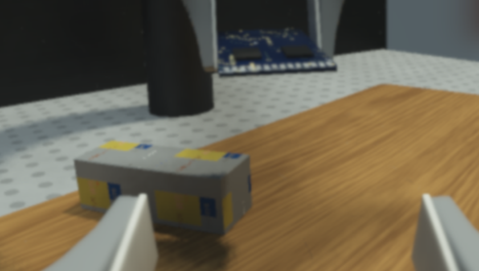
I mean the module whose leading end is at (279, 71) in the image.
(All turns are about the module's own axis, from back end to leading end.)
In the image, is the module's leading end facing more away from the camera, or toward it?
toward
